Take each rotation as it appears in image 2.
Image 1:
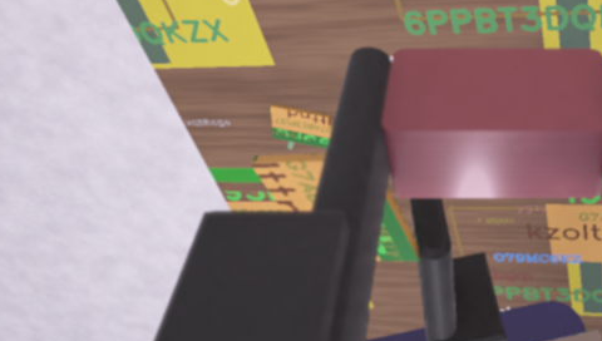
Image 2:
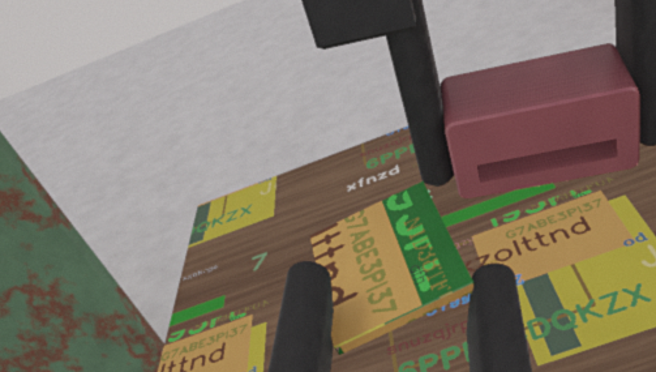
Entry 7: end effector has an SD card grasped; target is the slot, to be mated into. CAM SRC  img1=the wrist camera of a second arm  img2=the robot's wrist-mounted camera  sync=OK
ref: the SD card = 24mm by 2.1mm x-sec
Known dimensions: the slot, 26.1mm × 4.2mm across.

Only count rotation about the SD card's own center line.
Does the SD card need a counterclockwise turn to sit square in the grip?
No
